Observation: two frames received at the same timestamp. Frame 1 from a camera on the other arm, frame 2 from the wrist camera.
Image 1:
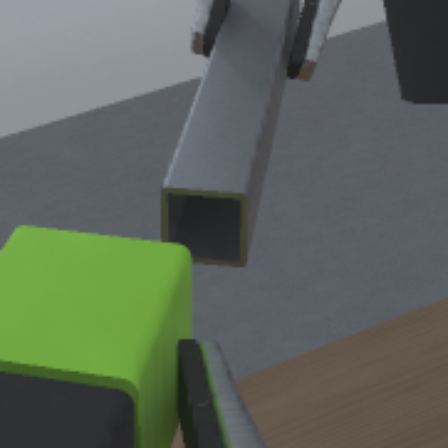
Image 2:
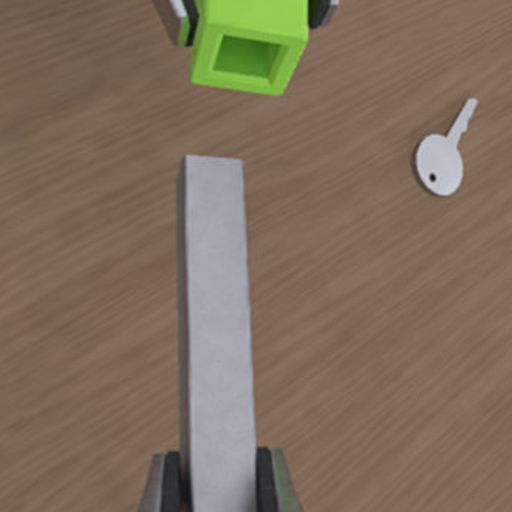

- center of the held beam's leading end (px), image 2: [208, 172]
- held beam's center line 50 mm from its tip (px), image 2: [217, 472]
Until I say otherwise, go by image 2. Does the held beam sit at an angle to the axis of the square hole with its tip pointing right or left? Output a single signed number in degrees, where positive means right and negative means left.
-3
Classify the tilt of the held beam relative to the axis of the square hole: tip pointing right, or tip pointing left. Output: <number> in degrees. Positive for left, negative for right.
3
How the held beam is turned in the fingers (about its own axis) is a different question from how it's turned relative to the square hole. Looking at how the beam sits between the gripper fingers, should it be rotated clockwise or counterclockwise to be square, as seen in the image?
Counterclockwise
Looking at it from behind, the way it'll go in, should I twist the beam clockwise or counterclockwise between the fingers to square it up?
counterclockwise
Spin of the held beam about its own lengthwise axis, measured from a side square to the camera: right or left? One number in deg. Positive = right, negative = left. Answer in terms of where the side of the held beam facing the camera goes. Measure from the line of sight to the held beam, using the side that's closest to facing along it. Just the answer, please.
11
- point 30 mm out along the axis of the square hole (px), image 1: [170, 169]
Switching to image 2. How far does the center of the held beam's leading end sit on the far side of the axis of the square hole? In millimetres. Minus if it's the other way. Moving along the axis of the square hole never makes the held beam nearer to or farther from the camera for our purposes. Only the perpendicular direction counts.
1
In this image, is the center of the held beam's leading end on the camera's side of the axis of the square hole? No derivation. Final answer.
no
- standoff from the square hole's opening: 21 mm
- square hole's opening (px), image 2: [246, 62]
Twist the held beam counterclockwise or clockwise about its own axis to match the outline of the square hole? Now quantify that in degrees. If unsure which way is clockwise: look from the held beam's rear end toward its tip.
0°
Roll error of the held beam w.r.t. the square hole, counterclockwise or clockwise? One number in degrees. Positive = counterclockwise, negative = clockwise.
0
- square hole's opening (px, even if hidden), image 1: [104, 309]
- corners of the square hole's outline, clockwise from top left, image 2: [223, 38], [282, 48], [267, 83], [212, 74]
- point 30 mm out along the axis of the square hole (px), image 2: [245, 217]
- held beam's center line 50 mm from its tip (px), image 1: [253, 52]
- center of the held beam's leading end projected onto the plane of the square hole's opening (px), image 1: [162, 336]
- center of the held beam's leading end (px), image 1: [204, 227]
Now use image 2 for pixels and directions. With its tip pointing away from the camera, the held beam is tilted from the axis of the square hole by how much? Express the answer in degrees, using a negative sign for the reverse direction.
1
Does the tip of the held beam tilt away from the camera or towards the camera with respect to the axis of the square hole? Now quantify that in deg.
away, 1°
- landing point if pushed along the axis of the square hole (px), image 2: [211, 64]
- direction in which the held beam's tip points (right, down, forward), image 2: [-0.05, -0.95, 0.31]
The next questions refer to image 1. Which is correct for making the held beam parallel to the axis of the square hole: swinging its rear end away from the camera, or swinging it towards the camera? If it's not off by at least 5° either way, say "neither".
neither
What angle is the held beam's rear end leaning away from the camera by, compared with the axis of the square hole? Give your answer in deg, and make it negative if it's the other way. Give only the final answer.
0
